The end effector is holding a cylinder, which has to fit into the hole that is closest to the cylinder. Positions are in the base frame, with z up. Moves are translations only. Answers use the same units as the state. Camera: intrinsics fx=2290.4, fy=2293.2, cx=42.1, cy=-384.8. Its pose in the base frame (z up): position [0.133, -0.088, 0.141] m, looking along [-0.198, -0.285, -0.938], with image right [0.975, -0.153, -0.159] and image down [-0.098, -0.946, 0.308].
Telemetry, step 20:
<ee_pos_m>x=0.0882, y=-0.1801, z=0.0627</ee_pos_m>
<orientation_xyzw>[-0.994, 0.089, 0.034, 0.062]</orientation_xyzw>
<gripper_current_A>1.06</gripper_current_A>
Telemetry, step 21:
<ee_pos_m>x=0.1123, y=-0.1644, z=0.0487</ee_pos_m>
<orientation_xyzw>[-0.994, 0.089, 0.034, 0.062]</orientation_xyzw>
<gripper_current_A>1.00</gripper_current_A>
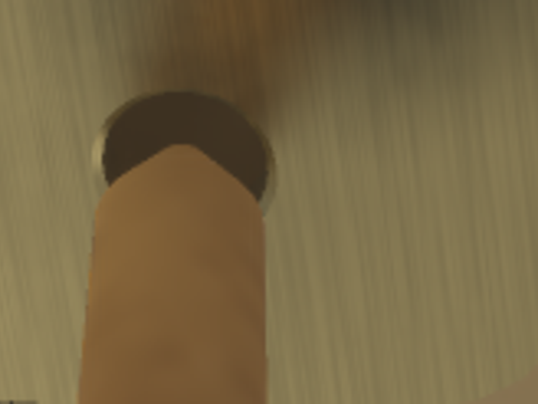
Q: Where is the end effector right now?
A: x=0.1123, y=-0.1644, z=0.0487
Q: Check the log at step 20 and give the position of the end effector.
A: x=0.0882, y=-0.1801, z=0.0627
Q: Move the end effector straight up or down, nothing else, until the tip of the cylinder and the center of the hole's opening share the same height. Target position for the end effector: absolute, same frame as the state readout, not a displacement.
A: x=0.1123, y=-0.1644, z=0.0474
